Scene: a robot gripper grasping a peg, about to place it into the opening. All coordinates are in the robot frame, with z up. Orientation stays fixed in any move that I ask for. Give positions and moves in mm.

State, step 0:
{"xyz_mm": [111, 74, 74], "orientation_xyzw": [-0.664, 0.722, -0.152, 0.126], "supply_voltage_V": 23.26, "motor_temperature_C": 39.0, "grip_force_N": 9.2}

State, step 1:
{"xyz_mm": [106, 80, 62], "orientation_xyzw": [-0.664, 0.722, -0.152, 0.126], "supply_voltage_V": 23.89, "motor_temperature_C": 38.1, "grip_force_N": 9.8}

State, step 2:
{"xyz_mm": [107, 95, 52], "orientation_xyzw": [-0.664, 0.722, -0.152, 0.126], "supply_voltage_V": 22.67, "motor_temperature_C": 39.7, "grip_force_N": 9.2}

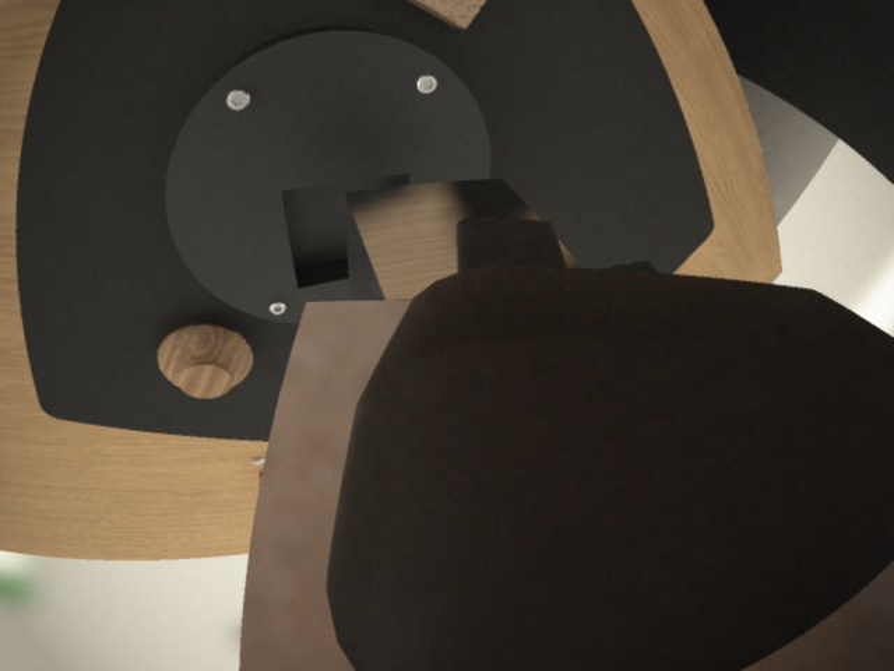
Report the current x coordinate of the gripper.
107 mm

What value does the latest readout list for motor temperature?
39.7 C
